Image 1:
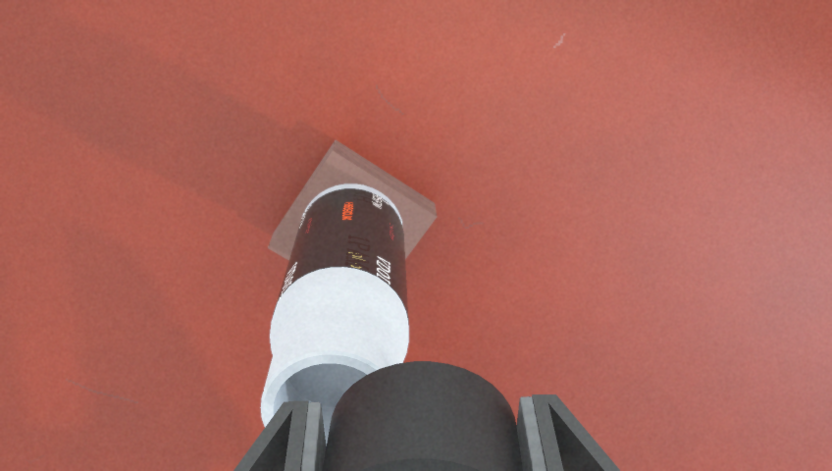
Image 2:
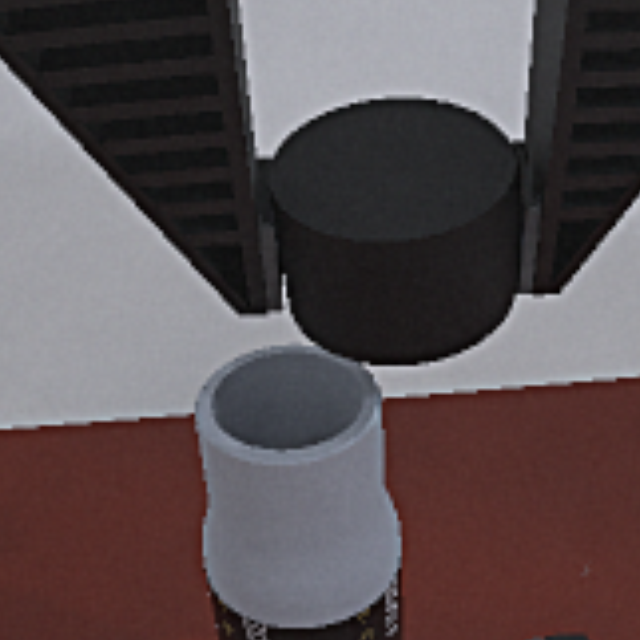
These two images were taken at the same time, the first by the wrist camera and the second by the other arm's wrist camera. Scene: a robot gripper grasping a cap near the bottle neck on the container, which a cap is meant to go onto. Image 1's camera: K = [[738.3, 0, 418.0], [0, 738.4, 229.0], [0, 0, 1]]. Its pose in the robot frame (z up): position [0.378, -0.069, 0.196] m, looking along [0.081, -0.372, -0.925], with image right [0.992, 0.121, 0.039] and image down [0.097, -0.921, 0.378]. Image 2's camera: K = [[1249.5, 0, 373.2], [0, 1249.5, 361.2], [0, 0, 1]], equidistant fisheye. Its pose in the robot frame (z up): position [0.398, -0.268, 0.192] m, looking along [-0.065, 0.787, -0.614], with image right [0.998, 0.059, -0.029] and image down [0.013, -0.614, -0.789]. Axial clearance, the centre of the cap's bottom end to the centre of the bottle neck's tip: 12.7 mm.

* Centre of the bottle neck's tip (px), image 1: [330, 412]
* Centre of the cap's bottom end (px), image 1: [423, 433]
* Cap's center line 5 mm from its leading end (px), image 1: [422, 458]
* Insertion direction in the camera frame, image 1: [-0.04, -0.38, 0.92]
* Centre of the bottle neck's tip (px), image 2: [287, 398]
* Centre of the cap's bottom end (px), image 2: [402, 287]
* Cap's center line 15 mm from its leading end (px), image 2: [393, 190]
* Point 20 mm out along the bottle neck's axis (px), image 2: [275, 267]
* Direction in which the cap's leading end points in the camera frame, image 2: [0.08, 0.71, 0.70]
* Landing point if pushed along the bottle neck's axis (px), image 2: [403, 367]
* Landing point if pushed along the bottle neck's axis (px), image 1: [419, 386]
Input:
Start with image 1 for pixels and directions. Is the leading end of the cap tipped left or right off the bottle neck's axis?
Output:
Right
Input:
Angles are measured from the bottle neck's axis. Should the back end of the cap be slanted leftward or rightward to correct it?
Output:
It should be slanted rightward.
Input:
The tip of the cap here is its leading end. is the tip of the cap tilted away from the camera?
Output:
no
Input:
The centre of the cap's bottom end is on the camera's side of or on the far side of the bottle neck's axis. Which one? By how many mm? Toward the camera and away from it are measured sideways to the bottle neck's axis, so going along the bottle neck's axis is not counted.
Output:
Camera's side, 5.6 mm
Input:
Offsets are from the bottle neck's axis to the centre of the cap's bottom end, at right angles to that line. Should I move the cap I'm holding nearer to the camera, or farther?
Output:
I should move it farther.
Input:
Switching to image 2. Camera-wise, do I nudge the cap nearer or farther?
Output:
nearer
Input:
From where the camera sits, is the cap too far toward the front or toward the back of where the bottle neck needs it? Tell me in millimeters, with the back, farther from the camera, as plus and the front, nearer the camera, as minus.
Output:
+5.0 mm
